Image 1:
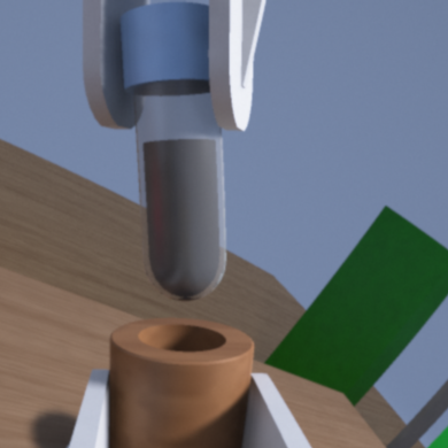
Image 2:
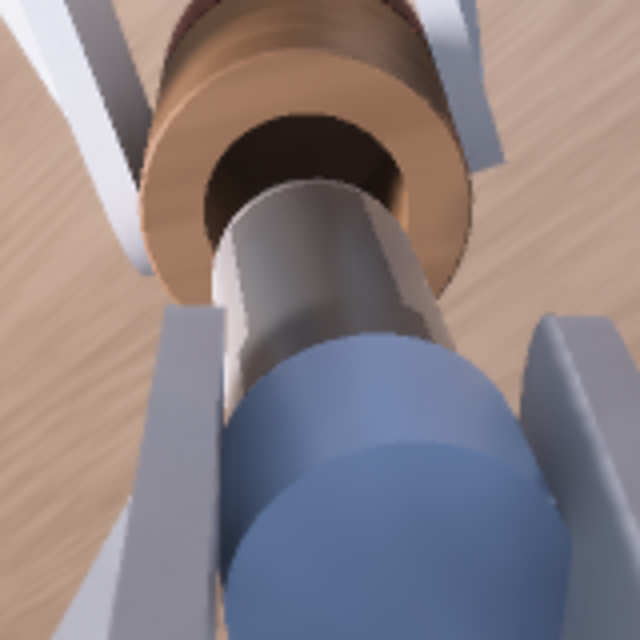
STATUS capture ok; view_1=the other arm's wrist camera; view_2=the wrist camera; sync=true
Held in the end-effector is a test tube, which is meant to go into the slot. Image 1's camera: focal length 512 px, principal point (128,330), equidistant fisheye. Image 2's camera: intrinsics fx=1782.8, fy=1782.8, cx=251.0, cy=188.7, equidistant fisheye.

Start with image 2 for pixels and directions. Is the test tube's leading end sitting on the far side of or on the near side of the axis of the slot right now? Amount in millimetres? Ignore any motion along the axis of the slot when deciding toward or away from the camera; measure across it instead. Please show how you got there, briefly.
Image 2: tip at (304,246), slot at (306,211)
Image 1: tip at (185,299), slot at (182,337)
Let g be the gap along the axis, d the offset away from image 2's camera, and s the offset to the right in image 2
s ≈ -0.3 mm
In image 2 it looks 3.0 mm out along the axis: 0.36 g + 0.93 d = 3.0
In image 1 it looks 7.6 mm out along the axis: 0.95 g + 0.3 d + 0.06 s = 7.6
Solving: g = 8.0 mm, d = 0.1 mm
Answer: far side, 0.1 mm
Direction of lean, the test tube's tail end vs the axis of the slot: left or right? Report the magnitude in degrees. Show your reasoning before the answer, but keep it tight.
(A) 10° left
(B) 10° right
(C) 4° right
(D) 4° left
Tip at (304,246)
50 mm back along its center line: (387,542)
If it were straight, that would be at (320,565)
The difference has a component of 67.3 px right
At about 17.1 px/mm, that's 67.3 / 17.1 = 3.9 mm
Its tail end leans asin(3.9 / 50) = 4° that way, so its tip points left
Answer: C
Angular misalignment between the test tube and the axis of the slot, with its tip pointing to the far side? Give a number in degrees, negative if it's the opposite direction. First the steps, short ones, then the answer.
Tip at (304,246)
50 mm back along its center line: (387,542)
If it were straight, that would be at (320,565)
The difference has a component of 17.5 px to the near side
At about 14.42 px/mm, that's 17.5 / 14.42 = 1.2 mm
Its tail end leans asin(1.2 / 50) = 1° that way, so its tip points to the far side
Answer: 1
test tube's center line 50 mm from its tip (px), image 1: (173,48)
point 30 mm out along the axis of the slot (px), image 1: (189,189)
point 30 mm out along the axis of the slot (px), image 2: (314,358)
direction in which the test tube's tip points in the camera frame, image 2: [-0.07, -0.32, 0.95]
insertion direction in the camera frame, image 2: [0.01, -0.34, 0.94]
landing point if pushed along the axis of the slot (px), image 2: (303,213)
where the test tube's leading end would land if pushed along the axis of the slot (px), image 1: (183,337)
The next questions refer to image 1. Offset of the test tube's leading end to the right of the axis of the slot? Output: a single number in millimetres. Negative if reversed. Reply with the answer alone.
0.3
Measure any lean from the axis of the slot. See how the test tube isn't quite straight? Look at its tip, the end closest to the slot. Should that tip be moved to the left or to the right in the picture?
Left
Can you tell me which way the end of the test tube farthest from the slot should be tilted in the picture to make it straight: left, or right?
Right
